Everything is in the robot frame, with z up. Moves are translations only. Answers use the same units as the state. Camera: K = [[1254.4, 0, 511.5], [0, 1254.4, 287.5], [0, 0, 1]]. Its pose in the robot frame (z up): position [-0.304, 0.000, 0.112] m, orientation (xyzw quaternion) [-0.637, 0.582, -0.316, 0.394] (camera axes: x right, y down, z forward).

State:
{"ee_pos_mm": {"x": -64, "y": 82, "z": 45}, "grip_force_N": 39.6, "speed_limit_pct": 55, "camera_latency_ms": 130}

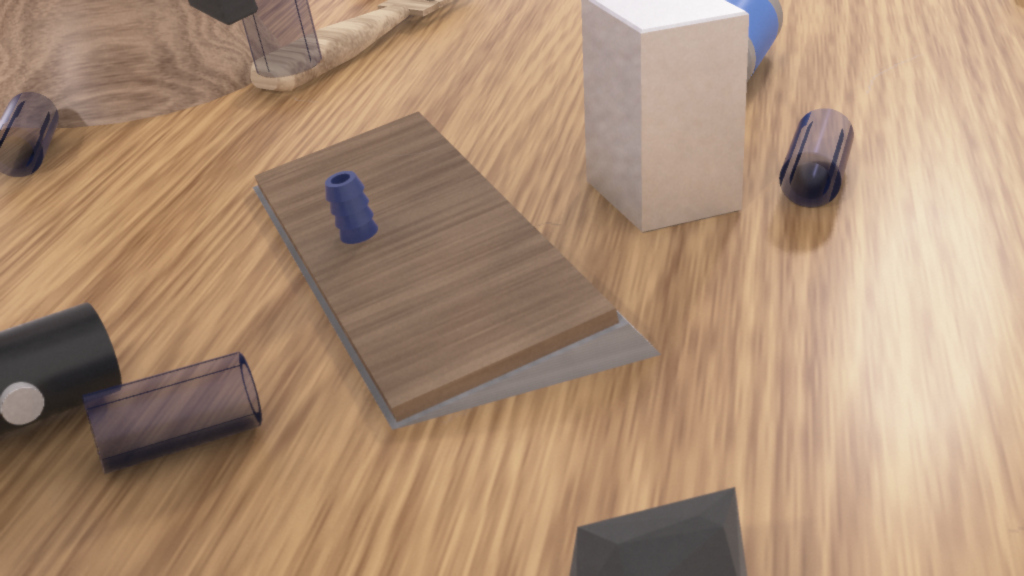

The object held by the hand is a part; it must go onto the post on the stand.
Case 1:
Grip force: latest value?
39.6 N
